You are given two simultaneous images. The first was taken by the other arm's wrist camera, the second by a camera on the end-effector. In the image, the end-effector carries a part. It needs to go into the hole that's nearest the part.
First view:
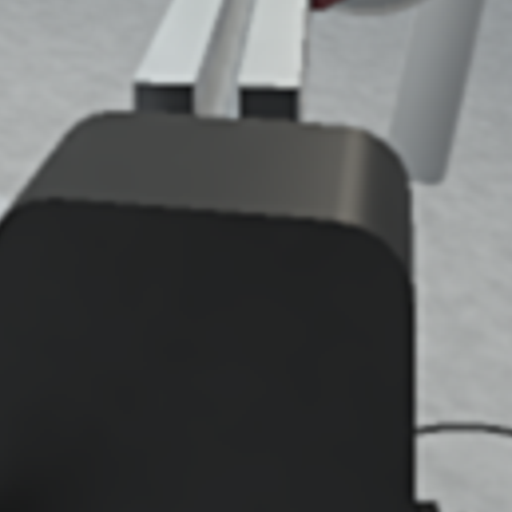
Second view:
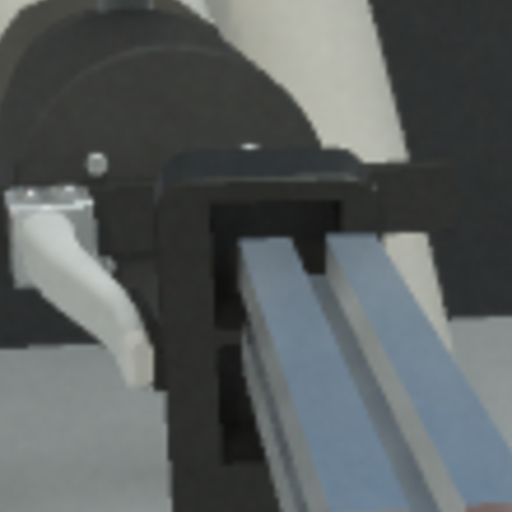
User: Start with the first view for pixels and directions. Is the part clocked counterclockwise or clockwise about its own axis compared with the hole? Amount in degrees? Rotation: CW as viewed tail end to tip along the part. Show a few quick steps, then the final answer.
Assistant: Across its tip, its midline runs from (133, 163) to (300, 170)
Matched to the hole, that would run from (133, 163) to (300, 170)
So it's rolled about 0°
So: 0°
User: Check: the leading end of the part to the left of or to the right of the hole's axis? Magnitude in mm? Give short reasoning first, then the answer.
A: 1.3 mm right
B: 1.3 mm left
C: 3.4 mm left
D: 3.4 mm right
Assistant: Tip at (215, 166), hole at (218, 253)
Gap along the axis ≈ 20.7 mm
Pushed straight in, it lands at (183, 250)
Its miss has a component of 34.6 px left
Scale that way ≈ 10.08 px/mm
Offset = 34.6 / 10.08 = 3.4 mm
So: C
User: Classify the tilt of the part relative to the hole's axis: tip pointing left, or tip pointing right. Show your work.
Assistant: Tip at (215, 166)
50 mm back along its center line: (245, 39)
If it were straight, that would be at (264, 42)
The difference has a component of 19.1 px left
At about 6.18 px/mm, that's 19.1 / 6.18 = 3.1 mm
Its tail end leans asin(3.1 / 50) = 4° that way, so its tip points right
So: Right
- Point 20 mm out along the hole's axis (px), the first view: (245, 171)
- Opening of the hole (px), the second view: (278, 265)
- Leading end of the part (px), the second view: (308, 303)
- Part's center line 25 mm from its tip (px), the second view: (331, 357)
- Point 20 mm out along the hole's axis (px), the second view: (284, 302)
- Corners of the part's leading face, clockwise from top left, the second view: (238, 239), (375, 234), (375, 363), (243, 370)
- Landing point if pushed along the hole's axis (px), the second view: (301, 264)
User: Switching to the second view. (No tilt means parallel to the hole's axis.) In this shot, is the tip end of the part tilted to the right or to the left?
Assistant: It's tilted to the left.
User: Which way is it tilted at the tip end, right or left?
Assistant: left
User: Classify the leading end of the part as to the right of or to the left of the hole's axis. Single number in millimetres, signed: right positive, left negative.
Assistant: 3.6
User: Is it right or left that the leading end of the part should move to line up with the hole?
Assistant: Left
